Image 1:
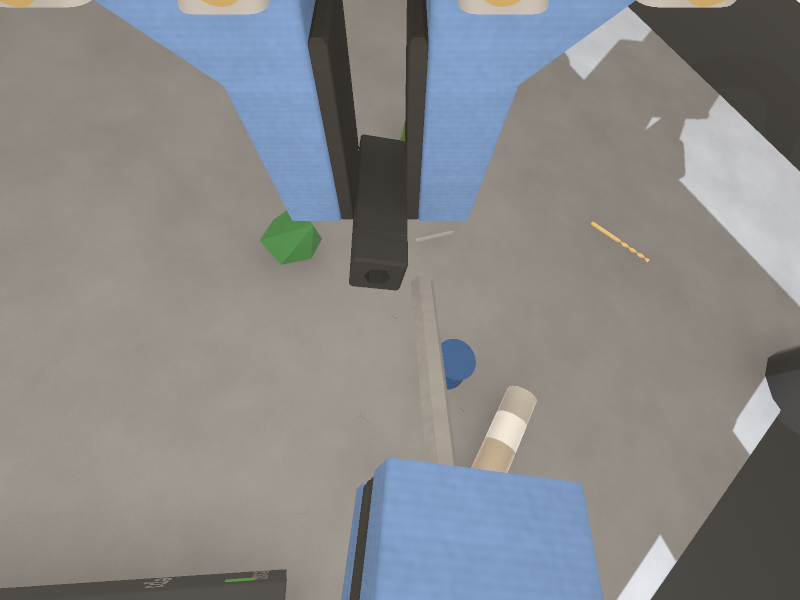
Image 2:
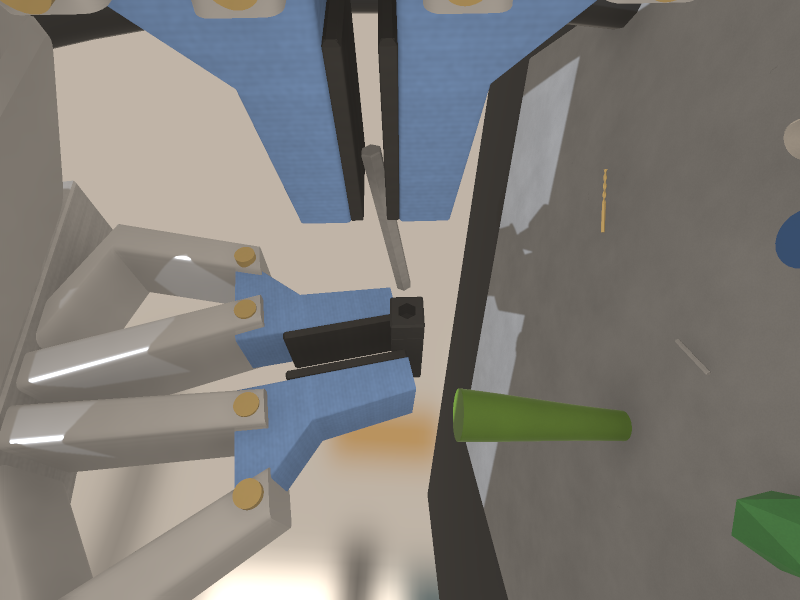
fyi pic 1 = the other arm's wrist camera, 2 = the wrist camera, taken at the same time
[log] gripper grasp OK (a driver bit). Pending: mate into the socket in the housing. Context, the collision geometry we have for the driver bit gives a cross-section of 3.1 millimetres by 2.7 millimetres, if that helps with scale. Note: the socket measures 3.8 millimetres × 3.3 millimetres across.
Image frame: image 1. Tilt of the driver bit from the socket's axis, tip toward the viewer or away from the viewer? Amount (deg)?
8° away
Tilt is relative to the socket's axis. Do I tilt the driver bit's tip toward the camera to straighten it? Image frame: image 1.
Yes.
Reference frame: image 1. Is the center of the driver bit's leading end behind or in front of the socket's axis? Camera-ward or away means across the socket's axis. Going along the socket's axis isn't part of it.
behind
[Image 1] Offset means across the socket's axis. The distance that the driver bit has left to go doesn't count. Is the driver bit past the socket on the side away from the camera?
Yes
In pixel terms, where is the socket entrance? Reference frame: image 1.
(377, 276)
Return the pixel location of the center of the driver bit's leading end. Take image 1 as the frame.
(421, 281)
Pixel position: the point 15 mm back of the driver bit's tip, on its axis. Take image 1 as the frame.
(432, 383)
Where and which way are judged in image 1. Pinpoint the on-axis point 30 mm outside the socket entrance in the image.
(371, 540)
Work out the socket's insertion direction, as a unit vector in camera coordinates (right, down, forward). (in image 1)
[-0.01, -0.86, 0.51]
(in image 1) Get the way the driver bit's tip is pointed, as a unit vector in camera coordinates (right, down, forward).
[-0.05, -0.78, 0.62]
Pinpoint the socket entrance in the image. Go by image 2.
(407, 310)
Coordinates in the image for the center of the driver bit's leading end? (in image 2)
(404, 285)
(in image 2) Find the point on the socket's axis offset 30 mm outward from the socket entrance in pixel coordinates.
(408, 189)
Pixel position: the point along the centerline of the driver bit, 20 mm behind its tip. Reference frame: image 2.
(385, 211)
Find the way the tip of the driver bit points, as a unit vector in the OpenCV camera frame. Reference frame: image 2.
[0.15, 0.56, 0.81]
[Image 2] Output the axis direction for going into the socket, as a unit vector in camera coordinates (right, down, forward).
[0.01, 0.56, 0.83]
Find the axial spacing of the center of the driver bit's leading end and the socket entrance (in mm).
0.3
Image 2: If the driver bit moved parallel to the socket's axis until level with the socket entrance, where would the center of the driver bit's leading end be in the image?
(404, 286)
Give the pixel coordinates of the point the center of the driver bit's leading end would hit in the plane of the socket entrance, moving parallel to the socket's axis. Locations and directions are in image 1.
(421, 279)
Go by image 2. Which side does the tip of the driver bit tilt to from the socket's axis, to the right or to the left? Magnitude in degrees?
8° right
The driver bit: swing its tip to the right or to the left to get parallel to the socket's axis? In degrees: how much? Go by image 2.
8° left
